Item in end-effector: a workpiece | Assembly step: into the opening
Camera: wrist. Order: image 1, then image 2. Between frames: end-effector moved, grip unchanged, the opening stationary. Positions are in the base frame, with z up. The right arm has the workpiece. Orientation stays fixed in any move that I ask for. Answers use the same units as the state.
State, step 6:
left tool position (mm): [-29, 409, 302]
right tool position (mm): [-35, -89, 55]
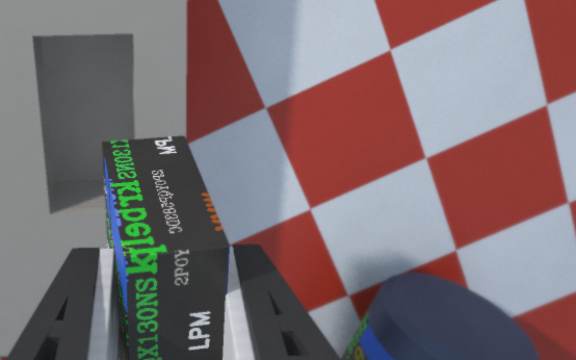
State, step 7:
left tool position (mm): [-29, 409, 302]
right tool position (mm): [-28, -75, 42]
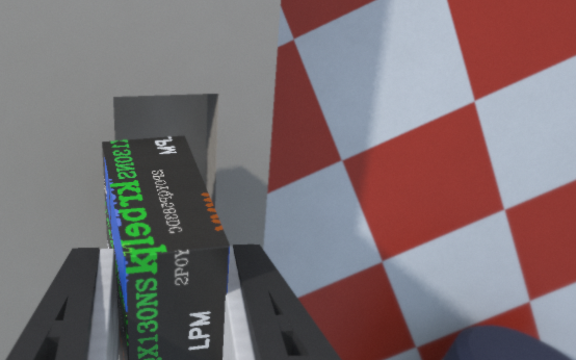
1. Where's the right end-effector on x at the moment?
-28 mm

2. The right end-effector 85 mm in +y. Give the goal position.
[-28, 10, 42]
